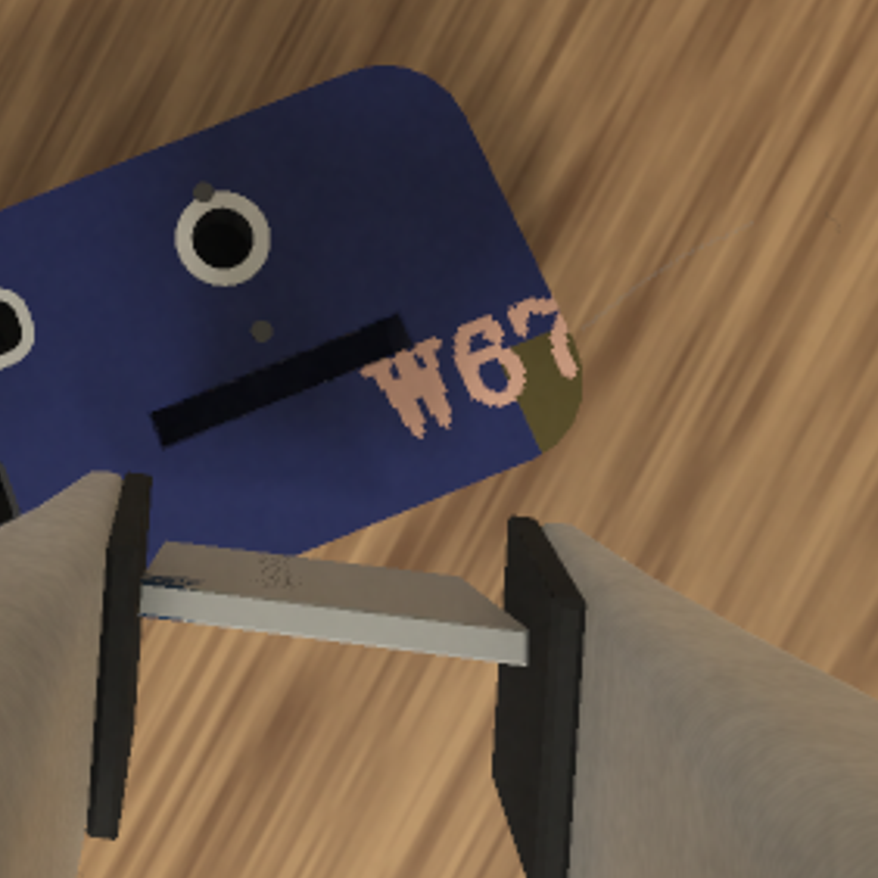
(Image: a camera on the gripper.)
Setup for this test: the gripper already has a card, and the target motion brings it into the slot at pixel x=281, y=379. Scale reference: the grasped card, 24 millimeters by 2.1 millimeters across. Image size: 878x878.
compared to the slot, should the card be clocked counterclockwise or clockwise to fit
counterclockwise
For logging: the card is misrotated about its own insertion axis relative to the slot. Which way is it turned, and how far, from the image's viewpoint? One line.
clockwise 27 degrees
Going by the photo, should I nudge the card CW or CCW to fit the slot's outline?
Nudge it 27° CCW.
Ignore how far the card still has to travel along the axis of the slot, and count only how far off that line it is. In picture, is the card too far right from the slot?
Yes
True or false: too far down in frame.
True
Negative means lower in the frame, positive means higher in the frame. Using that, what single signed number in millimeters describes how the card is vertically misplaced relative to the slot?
-15.8 mm
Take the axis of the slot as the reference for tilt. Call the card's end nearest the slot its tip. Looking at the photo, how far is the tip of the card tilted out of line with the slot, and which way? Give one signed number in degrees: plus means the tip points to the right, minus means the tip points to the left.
3°
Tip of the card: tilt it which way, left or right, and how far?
3° to the left
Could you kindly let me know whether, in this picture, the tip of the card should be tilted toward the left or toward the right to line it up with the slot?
The tip should be tilted toward the left.
